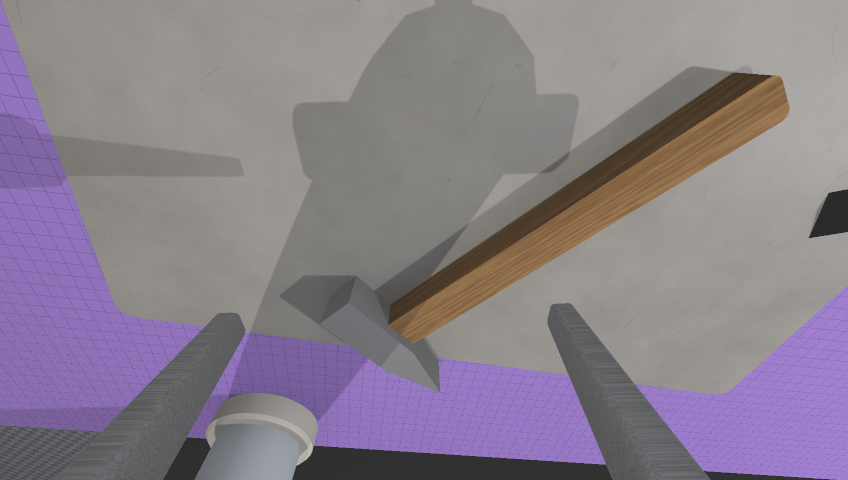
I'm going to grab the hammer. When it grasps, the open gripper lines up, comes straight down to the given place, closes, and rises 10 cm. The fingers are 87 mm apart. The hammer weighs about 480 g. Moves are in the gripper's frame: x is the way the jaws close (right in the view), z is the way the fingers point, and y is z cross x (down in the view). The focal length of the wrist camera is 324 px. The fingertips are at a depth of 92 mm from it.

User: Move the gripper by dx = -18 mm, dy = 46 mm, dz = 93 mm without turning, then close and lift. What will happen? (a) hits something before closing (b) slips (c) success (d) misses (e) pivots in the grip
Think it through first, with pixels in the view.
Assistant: Open fingertips: [310, 267] and [454, 263]
Their height above the table: 10 mm
Way in: a finger hits the hammer at [463, 275].
Answer: a

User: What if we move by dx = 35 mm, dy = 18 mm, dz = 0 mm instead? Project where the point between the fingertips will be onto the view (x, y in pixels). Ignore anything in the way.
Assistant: [512, 357]

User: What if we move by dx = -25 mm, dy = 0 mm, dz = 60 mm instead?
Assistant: [348, 222]
